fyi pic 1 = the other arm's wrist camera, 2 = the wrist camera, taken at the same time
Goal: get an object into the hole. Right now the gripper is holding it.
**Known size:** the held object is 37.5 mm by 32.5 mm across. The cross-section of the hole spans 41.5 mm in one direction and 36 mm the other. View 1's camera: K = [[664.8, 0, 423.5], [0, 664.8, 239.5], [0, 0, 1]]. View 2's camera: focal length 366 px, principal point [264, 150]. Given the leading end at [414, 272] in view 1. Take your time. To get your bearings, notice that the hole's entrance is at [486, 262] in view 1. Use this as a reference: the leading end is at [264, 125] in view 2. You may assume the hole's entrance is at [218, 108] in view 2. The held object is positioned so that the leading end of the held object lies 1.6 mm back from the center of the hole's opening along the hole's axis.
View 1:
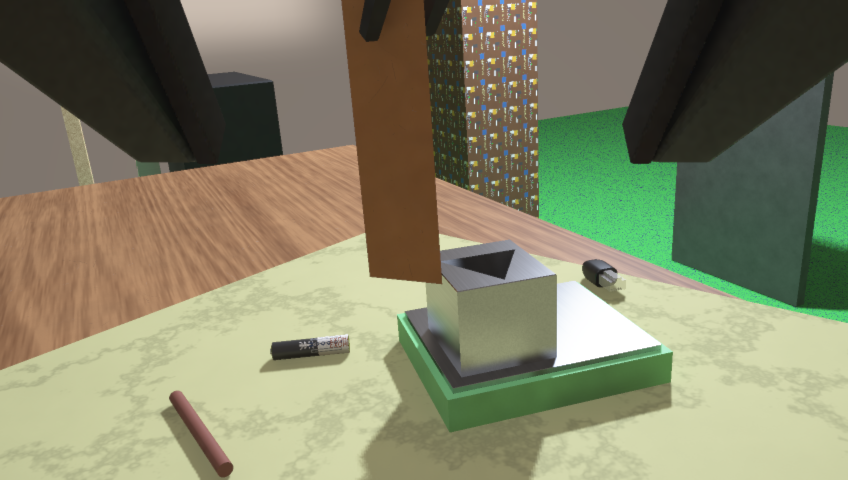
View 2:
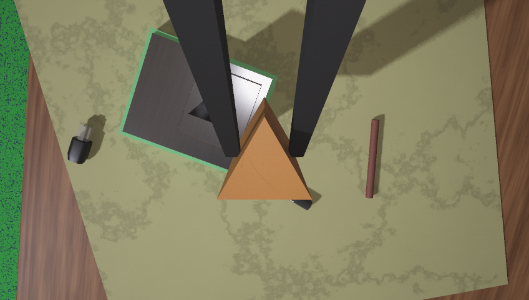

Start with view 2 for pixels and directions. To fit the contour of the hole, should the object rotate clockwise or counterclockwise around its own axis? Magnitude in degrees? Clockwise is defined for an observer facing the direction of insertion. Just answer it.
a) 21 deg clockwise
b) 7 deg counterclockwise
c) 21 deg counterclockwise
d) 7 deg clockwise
a
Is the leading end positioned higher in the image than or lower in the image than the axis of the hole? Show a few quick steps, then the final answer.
Leading end at [264, 125], hole at [218, 108]
Gap along the axis ≈ 1.6 mm
Pushed straight in, it lands at [264, 124]
Its miss has a component of 16.1 px down in the image
Scale that way ≈ 1.31 px/mm
Offset = 16.1 / 1.31 = 12.3 mm
Answer: lower
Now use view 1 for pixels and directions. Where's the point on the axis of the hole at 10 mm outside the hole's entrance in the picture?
[485, 243]
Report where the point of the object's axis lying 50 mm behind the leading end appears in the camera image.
[406, 170]
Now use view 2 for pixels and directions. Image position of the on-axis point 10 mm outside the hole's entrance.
[217, 109]
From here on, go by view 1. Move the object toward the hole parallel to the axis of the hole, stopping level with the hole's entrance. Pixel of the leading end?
[414, 275]
